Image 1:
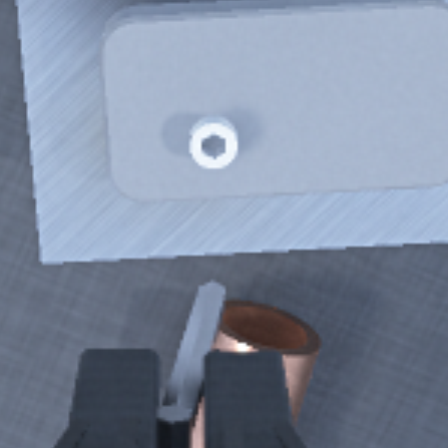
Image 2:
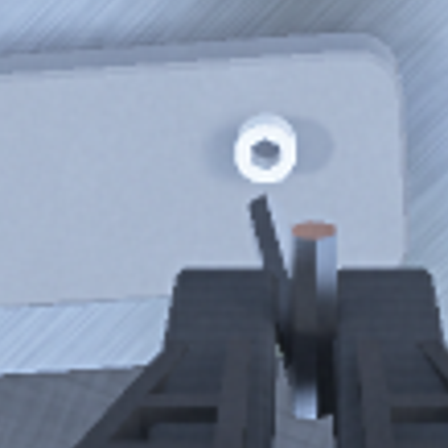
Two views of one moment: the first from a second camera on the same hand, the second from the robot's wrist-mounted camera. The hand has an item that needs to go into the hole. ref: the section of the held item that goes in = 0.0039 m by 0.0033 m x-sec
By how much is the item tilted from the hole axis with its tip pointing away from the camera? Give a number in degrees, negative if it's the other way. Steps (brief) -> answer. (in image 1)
Tip at [212, 294]
30 mm back along its center line: [182, 400]
If it were straight, that would be at [218, 412]
The difference has a component of 12.3 px nearer to the camera
At about 8.87 px/mm, that's 12.3 / 8.87 = 1.4 mm
Its rear end leans asin(1.4 / 30) = 3° that way, so its tip points further from the camera
So: 3
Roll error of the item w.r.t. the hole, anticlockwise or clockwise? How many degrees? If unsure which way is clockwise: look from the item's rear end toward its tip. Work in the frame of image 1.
Unclear from this view: probably between 17 degrees clockwise and 13 degrees anticlockwise. I'd look again from closer, or from another side.
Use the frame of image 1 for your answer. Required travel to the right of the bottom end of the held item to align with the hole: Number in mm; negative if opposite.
1.3
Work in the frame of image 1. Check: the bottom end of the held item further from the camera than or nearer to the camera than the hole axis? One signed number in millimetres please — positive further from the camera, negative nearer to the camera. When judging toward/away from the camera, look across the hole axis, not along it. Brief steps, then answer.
Image 1: tip at [212, 294], hole at [213, 146]
Image 2: tip at [264, 211], hole at [265, 154]
Let g be the gap along the axis, d the offset away from image 1's camera, and s the offset to the right in image 1
s ≈ -1.3 mm
In image 1 it looks 18.3 mm out along the axis: 0.29 g + 0.96 d + 0.01 s = 18.3
In image 2 it looks 5.4 mm out along the axis: 0.3 g - 0.94 d + 0.13 s = 5.4
Solving: g = 40.2 mm, d = 6.9 mm
So: 6.9
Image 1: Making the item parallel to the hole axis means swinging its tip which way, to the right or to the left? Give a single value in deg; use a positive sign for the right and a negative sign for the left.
-7
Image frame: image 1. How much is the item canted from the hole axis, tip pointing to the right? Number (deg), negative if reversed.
7
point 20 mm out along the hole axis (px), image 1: [216, 188]
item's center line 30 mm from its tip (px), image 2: [302, 347]
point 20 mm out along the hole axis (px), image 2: [261, 210]
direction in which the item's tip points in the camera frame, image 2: [-0.12, -0.35, 0.93]
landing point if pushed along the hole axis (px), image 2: [271, 97]
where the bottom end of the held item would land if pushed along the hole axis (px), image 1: [208, 189]
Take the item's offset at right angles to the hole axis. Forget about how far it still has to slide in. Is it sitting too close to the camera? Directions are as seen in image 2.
Yes
